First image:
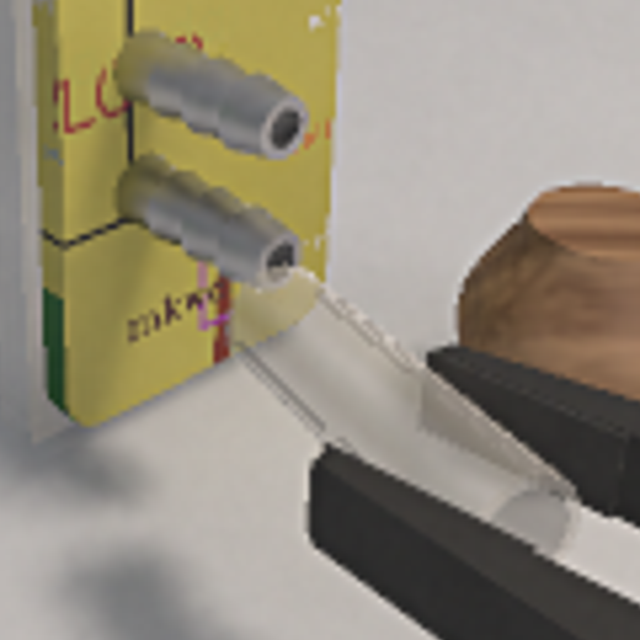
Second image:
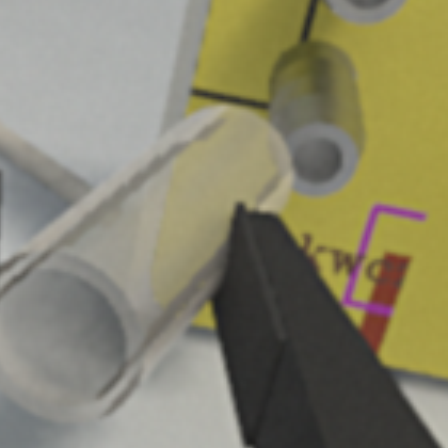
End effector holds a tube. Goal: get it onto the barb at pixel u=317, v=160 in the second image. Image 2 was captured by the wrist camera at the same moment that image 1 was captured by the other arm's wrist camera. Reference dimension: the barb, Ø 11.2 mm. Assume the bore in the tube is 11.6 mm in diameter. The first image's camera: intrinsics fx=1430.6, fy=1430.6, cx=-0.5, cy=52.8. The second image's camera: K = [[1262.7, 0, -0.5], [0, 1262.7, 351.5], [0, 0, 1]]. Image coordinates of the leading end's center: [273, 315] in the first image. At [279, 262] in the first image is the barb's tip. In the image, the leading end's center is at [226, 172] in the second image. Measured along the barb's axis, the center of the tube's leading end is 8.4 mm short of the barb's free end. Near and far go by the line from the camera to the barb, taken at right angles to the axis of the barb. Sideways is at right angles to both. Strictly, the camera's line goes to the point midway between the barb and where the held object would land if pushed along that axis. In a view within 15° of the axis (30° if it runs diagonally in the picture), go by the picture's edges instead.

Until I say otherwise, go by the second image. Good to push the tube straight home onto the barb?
Not yet. Swing the tube's rear end 14 deg to the right and 5 deg away from the viewer, pivoting on its leading end. Move the tube 9.7 mm to the right and 2.1 mm away from the viewer. Then slide it straight on.
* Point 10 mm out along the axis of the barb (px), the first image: [336, 293]
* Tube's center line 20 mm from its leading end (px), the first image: [365, 398]
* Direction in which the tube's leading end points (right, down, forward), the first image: [-0.36, -0.31, 0.88]
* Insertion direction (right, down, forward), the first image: [-0.59, -0.29, 0.75]
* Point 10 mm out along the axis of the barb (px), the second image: [319, 195]
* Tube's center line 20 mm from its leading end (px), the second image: [166, 231]
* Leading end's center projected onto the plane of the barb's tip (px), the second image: [229, 144]
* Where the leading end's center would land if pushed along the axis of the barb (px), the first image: [226, 288]
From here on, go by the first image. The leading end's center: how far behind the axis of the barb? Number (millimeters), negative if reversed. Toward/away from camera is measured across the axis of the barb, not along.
-7.5
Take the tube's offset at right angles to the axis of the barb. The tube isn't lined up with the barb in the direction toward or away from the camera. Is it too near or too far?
Too near
